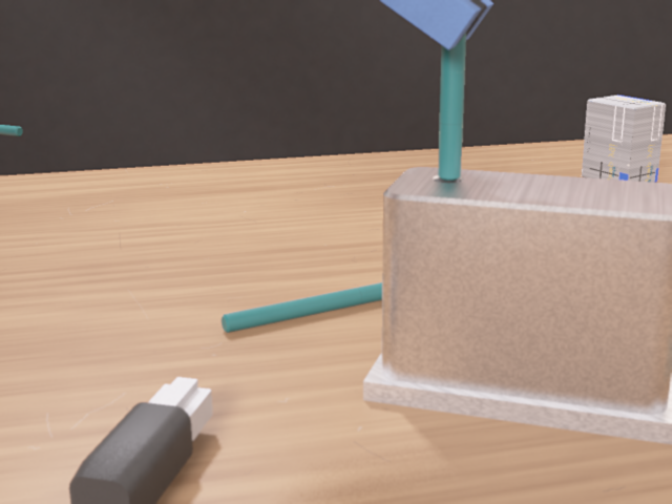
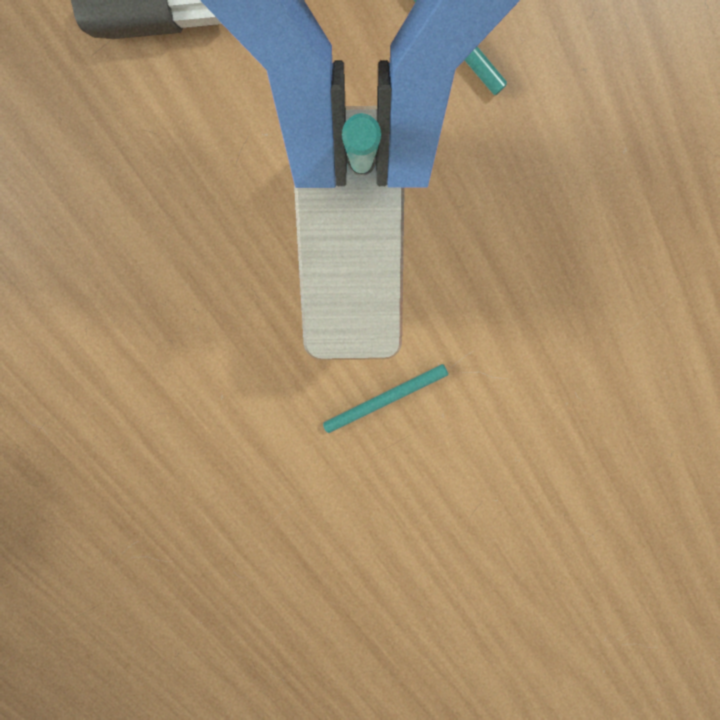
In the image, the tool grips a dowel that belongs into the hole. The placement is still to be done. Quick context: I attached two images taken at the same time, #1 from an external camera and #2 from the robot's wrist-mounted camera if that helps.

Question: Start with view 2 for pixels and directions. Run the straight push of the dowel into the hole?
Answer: Yes. It's lined up and straight, so slide it straight in.
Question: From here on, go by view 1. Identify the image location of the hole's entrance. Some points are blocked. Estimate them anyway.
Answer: (447, 178)
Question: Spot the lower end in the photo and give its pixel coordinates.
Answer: (449, 178)
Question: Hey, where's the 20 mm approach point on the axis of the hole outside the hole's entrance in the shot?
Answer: (450, 97)
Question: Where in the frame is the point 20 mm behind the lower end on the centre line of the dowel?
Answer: (452, 97)
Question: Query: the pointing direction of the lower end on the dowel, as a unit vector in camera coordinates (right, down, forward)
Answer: [0.01, 0.95, 0.32]
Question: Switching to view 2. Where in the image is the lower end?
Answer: (361, 161)
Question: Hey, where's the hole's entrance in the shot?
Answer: (361, 160)
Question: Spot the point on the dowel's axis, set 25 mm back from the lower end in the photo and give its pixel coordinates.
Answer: (361, 153)
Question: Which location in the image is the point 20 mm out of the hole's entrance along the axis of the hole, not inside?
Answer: (361, 153)
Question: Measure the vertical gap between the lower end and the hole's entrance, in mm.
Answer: 0 mm
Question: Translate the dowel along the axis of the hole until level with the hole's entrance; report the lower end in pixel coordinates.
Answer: (361, 161)
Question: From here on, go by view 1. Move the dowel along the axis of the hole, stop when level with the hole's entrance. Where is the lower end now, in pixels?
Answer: (449, 179)
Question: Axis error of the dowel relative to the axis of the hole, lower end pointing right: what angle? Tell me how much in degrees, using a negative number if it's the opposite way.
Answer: 0
